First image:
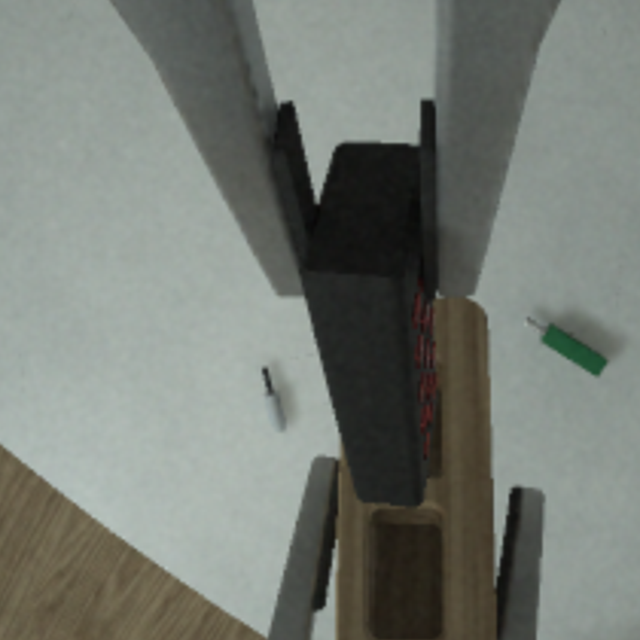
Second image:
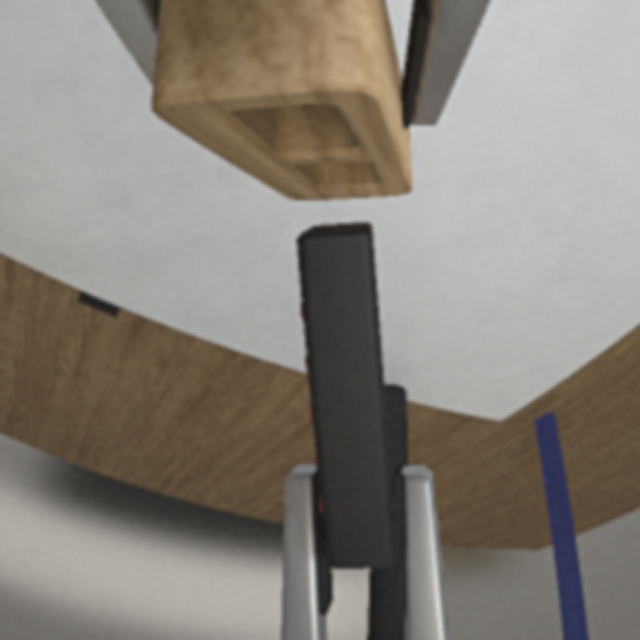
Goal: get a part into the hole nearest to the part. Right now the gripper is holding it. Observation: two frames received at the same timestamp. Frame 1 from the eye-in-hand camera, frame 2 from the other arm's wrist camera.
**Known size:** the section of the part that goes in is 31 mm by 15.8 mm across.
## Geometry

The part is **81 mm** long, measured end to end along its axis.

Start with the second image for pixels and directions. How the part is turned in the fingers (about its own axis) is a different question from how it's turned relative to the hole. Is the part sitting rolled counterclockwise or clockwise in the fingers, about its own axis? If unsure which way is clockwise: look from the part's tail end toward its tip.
clockwise
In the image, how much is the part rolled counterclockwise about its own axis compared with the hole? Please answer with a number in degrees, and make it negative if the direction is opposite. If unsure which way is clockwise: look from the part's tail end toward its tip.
-6
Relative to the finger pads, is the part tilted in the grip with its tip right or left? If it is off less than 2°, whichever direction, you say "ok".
ok
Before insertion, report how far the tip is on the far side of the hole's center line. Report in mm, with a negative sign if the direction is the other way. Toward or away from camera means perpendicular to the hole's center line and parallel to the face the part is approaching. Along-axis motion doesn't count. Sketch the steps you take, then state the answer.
The second image: tip at [337, 226], hole at [340, 178]
The first image: tip at [397, 447], hole at [406, 414]
Let g be the gap along the axis, d the offset away from the second image's camera, and s the offset to the right in the second image
s ≈ -0.9 mm
In the second image it looks 11.0 mm out along the axis: 0.98 g + 0.2 d = 11.0
In the first image it looks -7.6 mm out along the axis: 0.33 g + 0.9 d + 0.27 s = -7.6
Solving: g = 13.9 mm, d = -13.3 mm
Answer: -13.3
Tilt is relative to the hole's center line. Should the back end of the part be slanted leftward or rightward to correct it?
It should be slanted leftward.
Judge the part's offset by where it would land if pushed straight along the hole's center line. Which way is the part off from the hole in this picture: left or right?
left
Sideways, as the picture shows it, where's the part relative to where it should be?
Too far left
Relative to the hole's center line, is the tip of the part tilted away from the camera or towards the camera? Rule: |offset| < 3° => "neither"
towards
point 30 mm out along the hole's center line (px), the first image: [401, 369]
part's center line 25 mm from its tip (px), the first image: [390, 392]
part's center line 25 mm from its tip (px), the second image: [346, 333]
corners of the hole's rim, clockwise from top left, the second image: [287, 166], [367, 161], [382, 187], [318, 191]
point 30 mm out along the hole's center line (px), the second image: [343, 297]
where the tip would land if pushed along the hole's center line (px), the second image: [336, 166]
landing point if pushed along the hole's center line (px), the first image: [400, 463]
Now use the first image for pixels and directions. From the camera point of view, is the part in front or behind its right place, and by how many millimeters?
In front, 12.9 mm
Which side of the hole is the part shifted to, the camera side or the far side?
The camera side, 12.9 mm.
